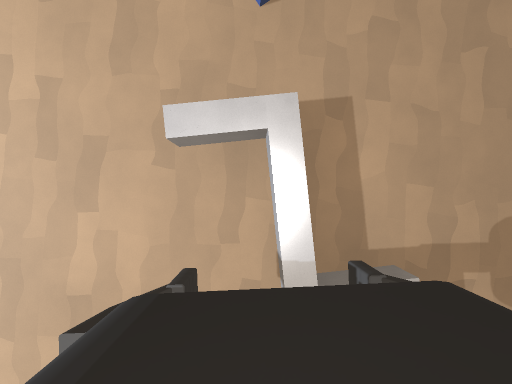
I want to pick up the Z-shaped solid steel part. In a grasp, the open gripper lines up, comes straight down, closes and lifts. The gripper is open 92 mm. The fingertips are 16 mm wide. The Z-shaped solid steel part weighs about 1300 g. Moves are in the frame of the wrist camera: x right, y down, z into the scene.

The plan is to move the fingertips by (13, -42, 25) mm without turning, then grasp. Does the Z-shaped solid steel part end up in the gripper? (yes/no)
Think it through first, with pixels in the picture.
Open fingertips: (225, 209) and (352, 204)
Their height above the table: 13 mm
Way in: clear.
The fingers overlap it by 14 mm from their tips.
Width at the pads: 22 mm
Once gripped, the pads press on it head-on.
Weight: about 1300 g
Center of mass: (289, 207), 0 mm horizontally from the middle of where it's gripped
The pads can hold that.
Answer: yes

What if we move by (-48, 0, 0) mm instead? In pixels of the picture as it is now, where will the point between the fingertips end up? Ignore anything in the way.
(194, 278)
